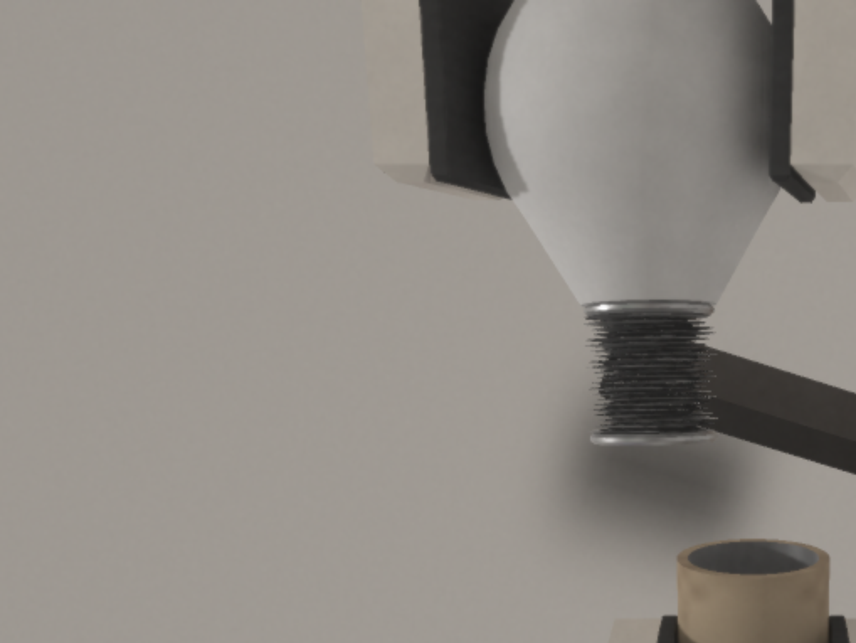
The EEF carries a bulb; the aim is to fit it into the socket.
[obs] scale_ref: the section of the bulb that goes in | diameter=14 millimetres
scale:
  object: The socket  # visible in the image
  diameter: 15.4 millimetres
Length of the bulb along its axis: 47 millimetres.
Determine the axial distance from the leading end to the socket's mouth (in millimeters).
14
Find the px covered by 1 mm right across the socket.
8.5
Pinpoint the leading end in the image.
(654, 442)
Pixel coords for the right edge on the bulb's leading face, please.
(717, 440)
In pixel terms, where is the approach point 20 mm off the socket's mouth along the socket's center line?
(753, 382)
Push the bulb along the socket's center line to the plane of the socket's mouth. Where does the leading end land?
(658, 573)
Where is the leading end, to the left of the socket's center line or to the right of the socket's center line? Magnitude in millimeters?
11 mm left
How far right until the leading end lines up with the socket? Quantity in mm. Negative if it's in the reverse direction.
+11
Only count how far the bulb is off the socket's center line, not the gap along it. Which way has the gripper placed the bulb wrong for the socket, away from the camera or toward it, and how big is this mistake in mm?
Toward the camera, 7 mm.
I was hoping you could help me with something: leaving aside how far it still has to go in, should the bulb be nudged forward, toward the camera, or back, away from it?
back
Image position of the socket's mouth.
(753, 556)
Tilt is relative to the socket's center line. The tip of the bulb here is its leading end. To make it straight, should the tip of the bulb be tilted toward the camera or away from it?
The tip should be tilted 5° away from the camera.
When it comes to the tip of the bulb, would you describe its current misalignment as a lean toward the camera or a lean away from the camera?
Toward
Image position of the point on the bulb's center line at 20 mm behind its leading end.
(646, 244)
